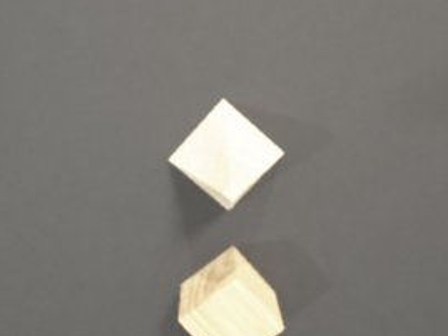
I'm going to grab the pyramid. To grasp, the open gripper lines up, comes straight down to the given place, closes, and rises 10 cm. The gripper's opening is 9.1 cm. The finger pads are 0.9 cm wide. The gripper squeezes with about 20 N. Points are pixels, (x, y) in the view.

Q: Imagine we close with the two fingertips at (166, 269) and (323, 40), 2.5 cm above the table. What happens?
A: It's held firmly, and lifts cleanly.
